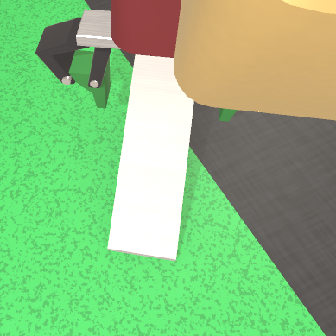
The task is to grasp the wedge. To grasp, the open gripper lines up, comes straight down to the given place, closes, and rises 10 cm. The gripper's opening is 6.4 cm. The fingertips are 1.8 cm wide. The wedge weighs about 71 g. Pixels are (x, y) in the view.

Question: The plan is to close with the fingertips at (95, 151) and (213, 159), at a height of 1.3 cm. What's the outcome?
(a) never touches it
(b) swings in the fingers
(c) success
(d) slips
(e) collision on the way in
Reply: c
